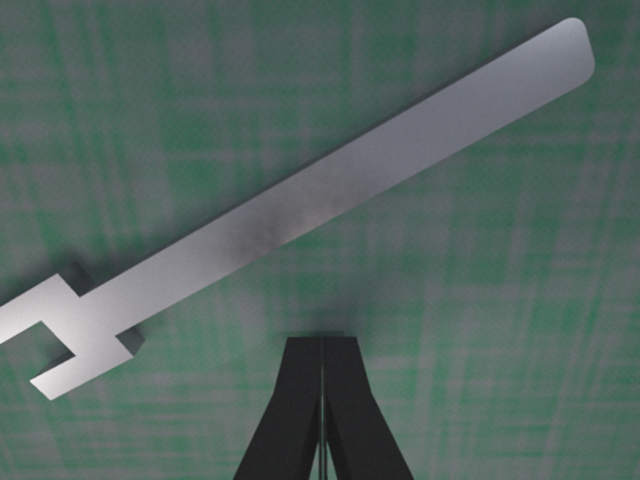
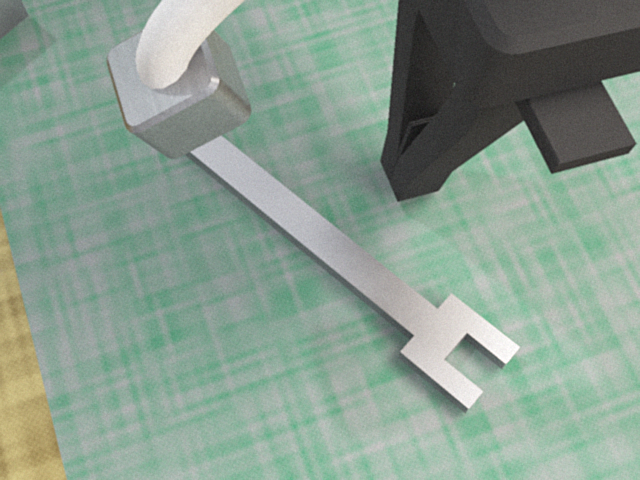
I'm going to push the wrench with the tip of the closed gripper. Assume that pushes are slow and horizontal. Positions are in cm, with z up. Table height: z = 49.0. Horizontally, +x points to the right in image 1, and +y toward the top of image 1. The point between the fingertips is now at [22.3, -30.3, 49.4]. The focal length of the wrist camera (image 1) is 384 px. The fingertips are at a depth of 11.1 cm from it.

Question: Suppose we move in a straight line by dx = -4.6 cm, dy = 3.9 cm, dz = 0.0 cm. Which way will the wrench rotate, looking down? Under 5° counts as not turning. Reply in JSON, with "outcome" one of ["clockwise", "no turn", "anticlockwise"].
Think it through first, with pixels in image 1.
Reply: The push goes from [322, 359] to [141, 233].
In image 1, it goes mostly left.
The center of mass is at [232, 238].
The push's line passes below the center of mass.
Pushing left, below the center of mass, turns it clockwise.
Answer: {"outcome": "clockwise"}

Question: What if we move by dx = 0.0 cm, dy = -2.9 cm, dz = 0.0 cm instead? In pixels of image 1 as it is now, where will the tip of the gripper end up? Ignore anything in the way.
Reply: [321, 433]

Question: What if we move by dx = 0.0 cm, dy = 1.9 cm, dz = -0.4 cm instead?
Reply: [322, 296]
